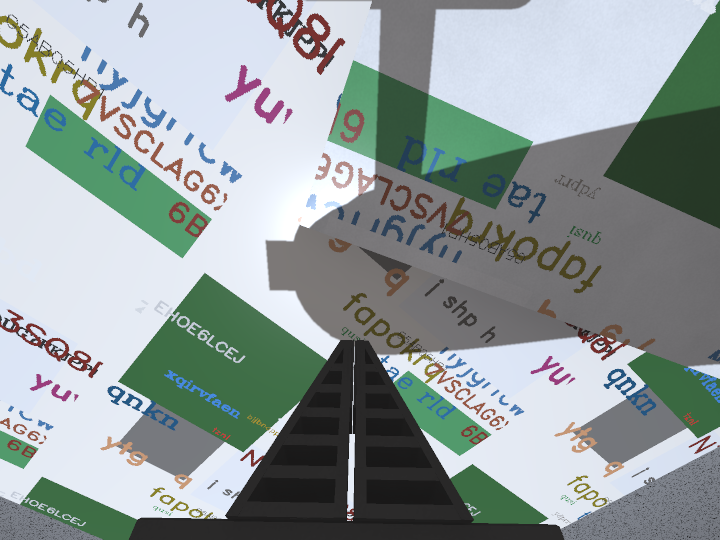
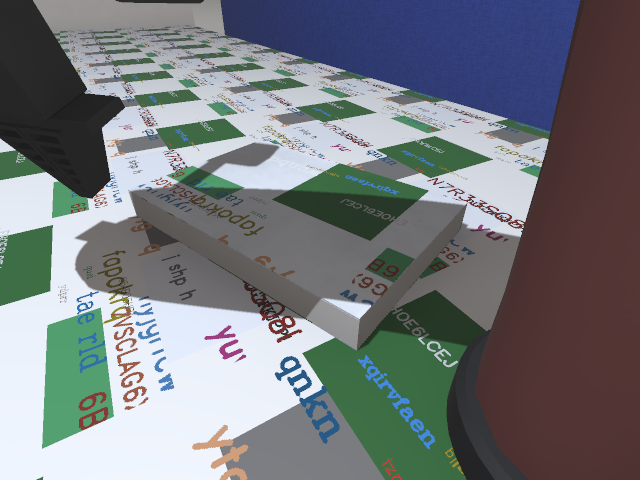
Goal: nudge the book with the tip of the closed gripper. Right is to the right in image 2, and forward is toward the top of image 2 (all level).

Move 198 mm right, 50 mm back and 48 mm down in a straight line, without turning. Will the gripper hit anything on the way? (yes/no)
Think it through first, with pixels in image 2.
Path of the gripper's tip: (95, 187) to (442, 309)
Height above the table: 45 mm to -2 mm
After 94 mm, a finger hits the book at (238, 251).
Answer: yes
